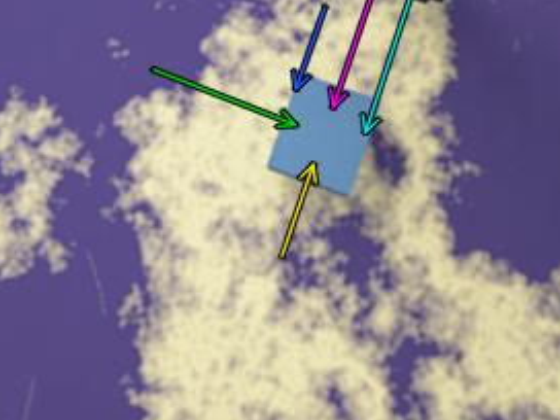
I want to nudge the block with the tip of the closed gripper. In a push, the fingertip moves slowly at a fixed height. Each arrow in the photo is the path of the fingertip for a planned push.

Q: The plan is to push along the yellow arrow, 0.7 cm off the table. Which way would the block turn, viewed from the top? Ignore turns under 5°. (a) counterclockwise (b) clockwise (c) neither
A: c
